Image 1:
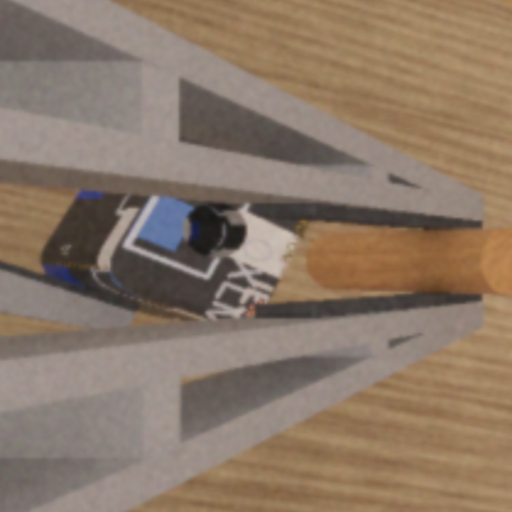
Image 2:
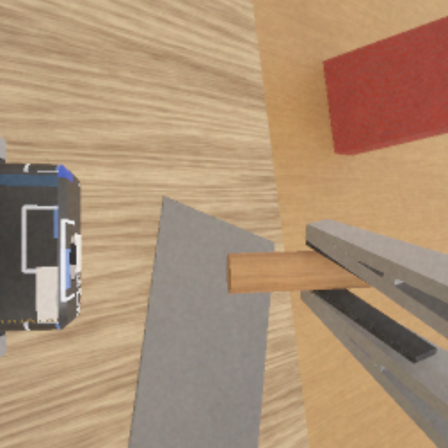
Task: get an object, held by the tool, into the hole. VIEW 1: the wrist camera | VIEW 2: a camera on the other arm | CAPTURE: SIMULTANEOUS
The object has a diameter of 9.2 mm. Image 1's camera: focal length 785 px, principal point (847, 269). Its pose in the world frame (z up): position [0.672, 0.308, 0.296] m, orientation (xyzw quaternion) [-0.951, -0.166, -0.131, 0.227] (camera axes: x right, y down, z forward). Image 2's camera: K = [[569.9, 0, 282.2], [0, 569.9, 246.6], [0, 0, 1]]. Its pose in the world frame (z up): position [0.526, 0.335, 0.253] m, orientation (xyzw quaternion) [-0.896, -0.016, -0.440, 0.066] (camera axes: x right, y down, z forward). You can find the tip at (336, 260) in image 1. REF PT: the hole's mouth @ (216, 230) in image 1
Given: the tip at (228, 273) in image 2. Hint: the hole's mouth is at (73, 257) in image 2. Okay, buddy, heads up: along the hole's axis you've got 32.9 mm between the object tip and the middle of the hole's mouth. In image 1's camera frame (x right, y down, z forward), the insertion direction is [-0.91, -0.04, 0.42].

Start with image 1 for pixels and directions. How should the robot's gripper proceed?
Shift the object 4.2 mm up in the image. Then slide it straight in.
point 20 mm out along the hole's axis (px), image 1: (285, 232)
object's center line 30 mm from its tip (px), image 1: (471, 261)
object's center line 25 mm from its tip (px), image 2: (335, 269)
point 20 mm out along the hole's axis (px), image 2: (170, 257)
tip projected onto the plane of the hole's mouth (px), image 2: (74, 275)
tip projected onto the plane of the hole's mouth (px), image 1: (217, 254)
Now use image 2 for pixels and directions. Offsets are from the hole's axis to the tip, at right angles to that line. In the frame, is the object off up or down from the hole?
down
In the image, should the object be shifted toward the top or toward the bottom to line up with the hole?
Toward the top
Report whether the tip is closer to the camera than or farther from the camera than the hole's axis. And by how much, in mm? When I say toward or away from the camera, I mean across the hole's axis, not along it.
farther, 2.1 mm
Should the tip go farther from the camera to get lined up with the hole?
no
